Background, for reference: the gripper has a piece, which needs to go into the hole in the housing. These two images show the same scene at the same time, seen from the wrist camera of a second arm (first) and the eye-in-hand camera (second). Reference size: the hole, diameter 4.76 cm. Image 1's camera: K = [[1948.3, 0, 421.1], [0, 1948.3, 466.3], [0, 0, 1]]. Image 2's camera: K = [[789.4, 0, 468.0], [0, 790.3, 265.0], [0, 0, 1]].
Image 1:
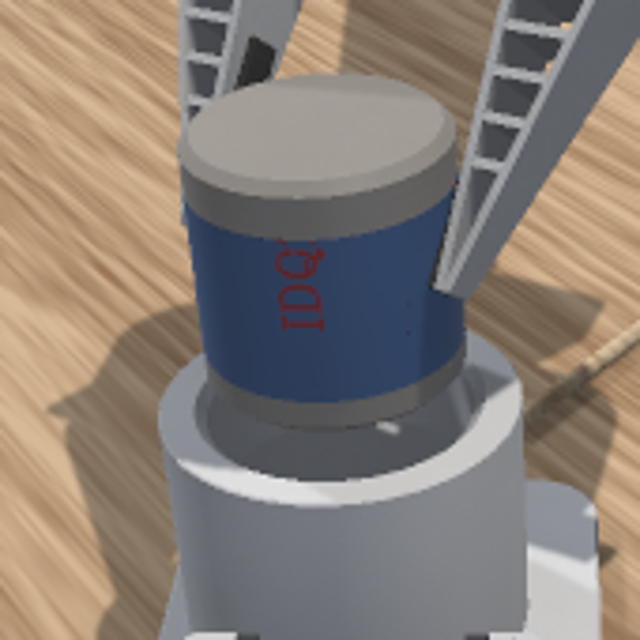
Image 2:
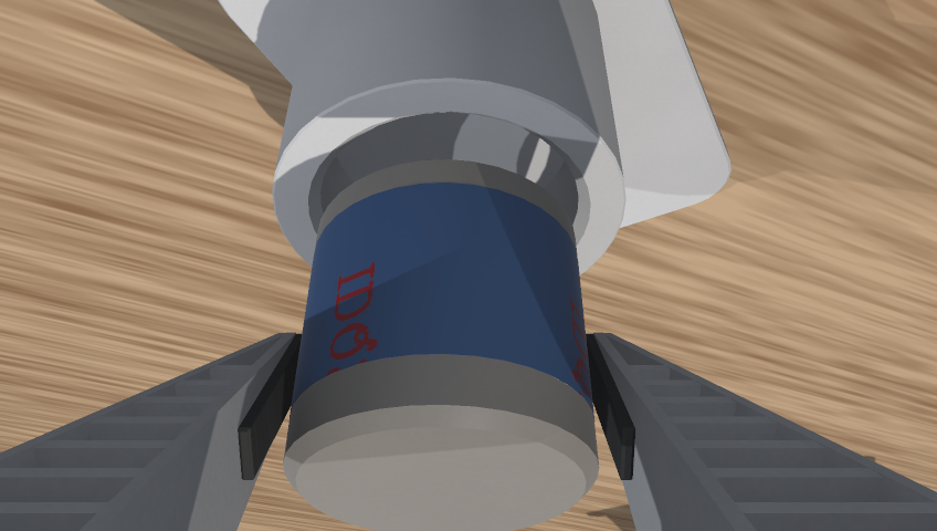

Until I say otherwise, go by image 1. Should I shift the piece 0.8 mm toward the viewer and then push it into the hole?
Yes. It's already straight, so go ahead.
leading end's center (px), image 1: (337, 366)
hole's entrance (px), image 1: (339, 398)
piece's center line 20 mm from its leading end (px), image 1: (328, 264)
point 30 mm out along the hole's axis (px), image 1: (326, 247)
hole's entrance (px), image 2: (449, 217)
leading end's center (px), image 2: (446, 241)
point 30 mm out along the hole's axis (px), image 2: (447, 359)
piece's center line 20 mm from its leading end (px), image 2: (444, 337)
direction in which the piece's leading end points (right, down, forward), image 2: [0.00, -0.80, 0.60]
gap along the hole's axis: 6.2 mm
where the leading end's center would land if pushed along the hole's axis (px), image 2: (447, 214)
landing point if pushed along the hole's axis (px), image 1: (340, 396)
